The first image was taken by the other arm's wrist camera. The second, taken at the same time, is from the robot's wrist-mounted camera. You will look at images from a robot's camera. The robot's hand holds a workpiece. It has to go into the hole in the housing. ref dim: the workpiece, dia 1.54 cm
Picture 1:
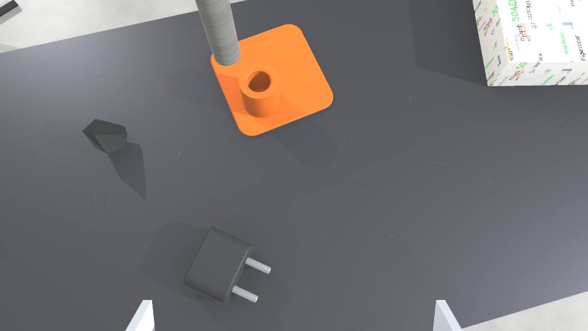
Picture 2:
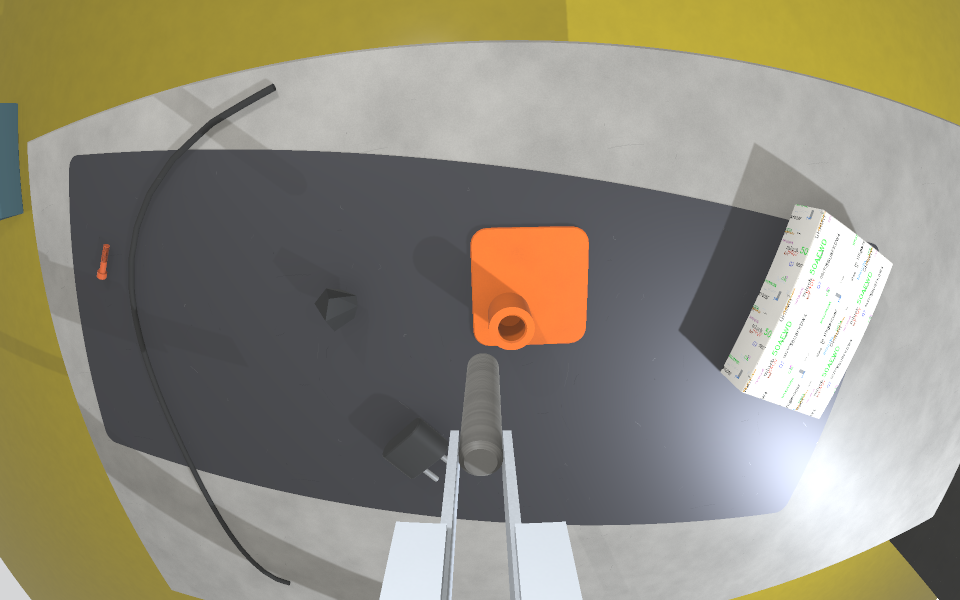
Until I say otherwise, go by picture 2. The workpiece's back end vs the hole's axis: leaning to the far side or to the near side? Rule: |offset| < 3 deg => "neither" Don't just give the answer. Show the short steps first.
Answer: If it were straight, the workpiece would be seen about 25° from end-on
It's seen about 25° from end-on
Its back end leans 25 - 25 = 0°
Answer: neither
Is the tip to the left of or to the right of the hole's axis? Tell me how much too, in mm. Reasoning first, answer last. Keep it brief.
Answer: Tip at (483, 365), hole at (511, 328)
Gap along the axis ≈ 44.3 mm
Pushed straight in, it lands at (482, 333)
Its miss has a component of 29.4 px left
Scale that way ≈ 1.72 px/mm
Offset = 29.4 / 1.72 = 17.1 mm
Answer: Left, 17.1 mm
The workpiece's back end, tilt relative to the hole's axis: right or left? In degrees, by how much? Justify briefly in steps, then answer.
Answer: Tip at (483, 365)
50 mm back along its center line: (481, 419)
If it were straight, that would be at (483, 419)
The difference has a component of 1.9 px left
At about 2.56 px/mm, that's 1.9 / 2.56 = 0.7 mm
Its back end leans asin(0.7 / 50) = 1° that way, so its tip points right
Answer: Left, 1 deg
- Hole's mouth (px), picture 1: (258, 80)
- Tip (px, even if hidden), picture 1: (227, 55)
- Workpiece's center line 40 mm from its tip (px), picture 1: (215, 10)
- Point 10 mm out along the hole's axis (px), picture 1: (257, 73)
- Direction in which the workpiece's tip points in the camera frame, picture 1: [0.00, 0.31, 0.95]
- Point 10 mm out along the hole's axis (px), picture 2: (513, 335)
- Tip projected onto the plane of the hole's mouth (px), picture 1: (236, 92)
